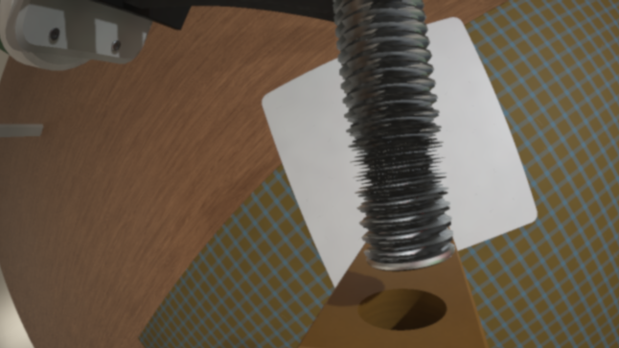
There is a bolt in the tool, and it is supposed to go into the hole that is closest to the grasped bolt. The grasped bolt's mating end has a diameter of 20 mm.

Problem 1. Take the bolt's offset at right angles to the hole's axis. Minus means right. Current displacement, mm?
-2.1 mm
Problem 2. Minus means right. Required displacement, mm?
2.1 mm
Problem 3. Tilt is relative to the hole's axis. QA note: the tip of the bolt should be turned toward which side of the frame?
Left
